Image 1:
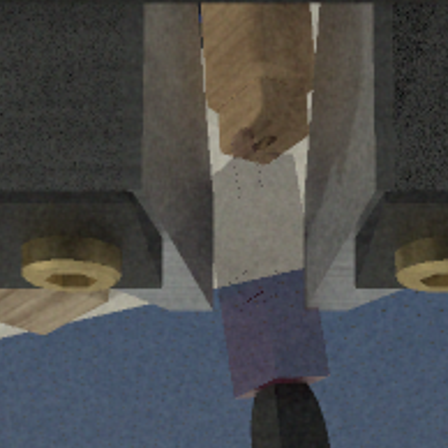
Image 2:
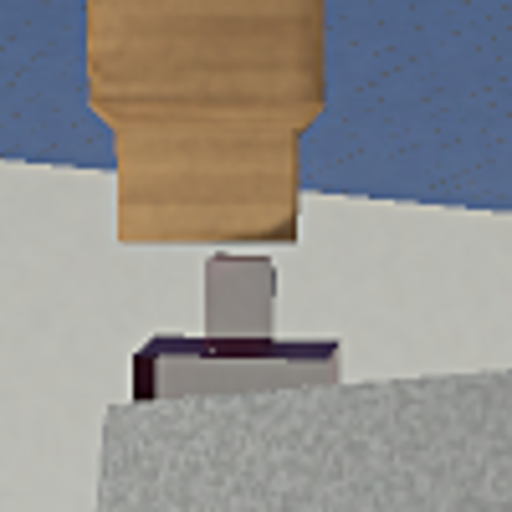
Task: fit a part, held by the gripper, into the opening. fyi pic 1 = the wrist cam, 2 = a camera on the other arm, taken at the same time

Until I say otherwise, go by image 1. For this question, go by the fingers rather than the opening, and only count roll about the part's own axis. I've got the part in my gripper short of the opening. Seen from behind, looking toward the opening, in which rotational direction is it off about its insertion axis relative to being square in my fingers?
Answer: Clockwise
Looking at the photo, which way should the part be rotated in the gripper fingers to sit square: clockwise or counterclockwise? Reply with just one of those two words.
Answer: counterclockwise
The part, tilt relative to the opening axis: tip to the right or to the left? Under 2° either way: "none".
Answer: left
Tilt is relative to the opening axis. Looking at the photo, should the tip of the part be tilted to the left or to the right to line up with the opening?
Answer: To the right.
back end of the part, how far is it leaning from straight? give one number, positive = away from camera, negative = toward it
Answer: +4°
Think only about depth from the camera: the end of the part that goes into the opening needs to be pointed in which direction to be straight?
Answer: Away from the camera
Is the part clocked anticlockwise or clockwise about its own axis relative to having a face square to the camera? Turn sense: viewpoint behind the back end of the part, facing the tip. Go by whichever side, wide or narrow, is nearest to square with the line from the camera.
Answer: clockwise
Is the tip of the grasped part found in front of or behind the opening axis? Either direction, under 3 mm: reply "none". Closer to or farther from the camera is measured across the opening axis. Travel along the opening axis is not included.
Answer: in front
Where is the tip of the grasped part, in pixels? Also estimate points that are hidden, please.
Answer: (241, 133)
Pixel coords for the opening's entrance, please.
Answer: (264, 143)
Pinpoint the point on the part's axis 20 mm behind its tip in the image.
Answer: (264, 280)
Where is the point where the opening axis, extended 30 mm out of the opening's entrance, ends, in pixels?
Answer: (278, 357)
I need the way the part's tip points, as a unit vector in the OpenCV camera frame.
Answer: [-0.15, -0.98, 0.14]
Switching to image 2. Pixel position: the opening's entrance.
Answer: (209, 242)
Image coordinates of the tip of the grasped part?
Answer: (240, 256)
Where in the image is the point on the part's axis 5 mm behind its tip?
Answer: (239, 346)
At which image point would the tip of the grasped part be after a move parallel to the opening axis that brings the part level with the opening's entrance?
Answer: (239, 241)
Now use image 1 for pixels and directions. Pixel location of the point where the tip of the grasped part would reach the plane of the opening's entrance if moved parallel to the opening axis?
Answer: (240, 127)
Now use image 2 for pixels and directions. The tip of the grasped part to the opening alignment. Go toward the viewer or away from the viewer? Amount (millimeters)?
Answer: 5.1 mm away
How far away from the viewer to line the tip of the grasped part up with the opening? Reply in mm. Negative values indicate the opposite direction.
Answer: +5.1
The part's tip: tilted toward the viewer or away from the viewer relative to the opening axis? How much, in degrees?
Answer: 7° toward
